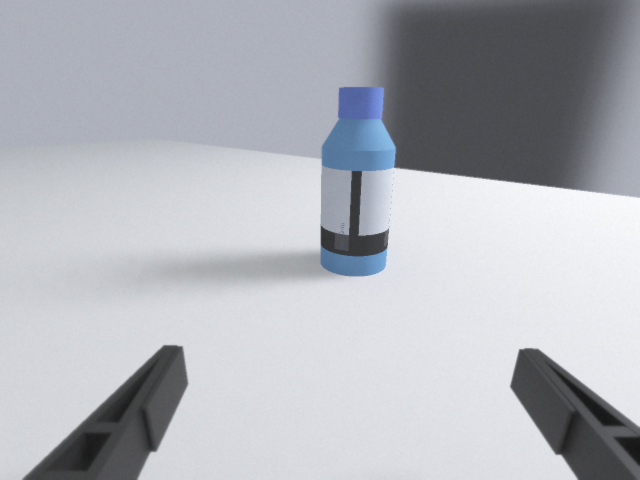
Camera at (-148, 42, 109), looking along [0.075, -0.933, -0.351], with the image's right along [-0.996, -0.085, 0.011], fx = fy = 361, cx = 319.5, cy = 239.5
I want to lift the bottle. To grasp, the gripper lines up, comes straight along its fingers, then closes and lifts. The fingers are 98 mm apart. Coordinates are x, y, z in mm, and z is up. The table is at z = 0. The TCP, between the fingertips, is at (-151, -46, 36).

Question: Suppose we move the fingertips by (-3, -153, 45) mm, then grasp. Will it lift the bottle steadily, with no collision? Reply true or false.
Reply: true

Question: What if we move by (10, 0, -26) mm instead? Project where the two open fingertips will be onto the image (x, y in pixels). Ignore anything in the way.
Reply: (165, 427) and (466, 429)

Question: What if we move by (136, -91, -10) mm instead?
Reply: (27, 256) and (199, 258)

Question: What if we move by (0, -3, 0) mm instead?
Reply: (191, 357) and (508, 360)

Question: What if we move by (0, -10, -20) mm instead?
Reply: (205, 392) and (489, 394)

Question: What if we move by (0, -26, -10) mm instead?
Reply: (219, 339) and (479, 341)

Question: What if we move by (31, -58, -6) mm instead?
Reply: (175, 285) and (388, 287)
